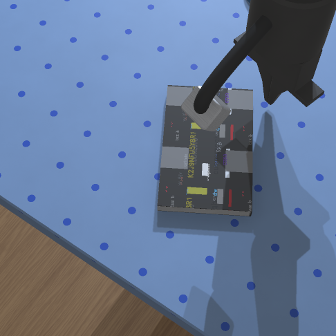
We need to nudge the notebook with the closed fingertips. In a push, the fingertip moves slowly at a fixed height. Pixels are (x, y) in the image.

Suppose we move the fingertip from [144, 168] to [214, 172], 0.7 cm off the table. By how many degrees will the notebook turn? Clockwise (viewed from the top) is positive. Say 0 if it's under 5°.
-31
